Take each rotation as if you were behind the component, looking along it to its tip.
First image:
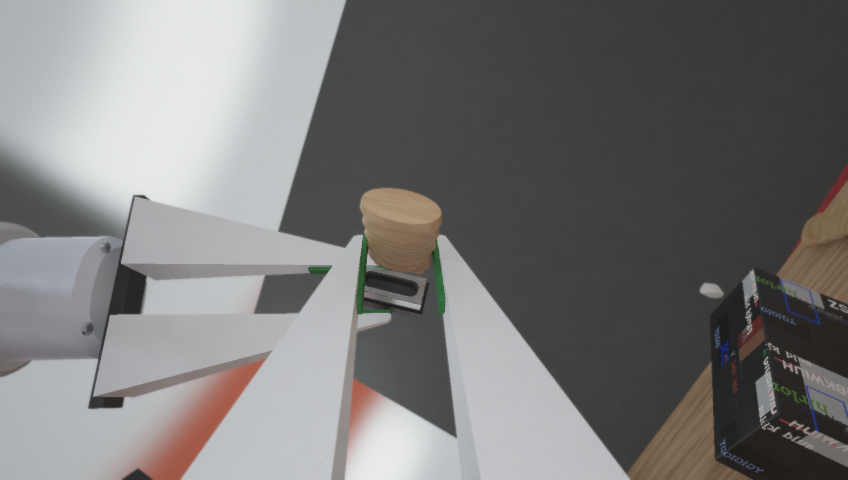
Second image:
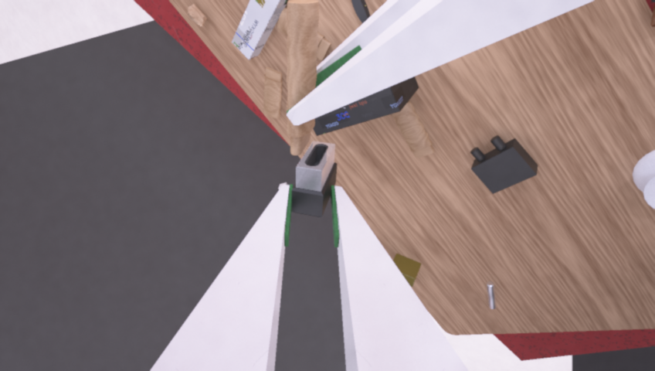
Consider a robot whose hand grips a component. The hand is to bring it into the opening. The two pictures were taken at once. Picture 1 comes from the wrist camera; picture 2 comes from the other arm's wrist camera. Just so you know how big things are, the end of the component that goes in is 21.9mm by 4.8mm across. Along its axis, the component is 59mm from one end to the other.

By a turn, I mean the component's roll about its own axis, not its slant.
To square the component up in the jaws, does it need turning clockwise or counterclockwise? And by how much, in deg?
Counterclockwise, 13 degrees
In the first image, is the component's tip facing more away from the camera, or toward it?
Away
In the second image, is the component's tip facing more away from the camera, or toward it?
Away
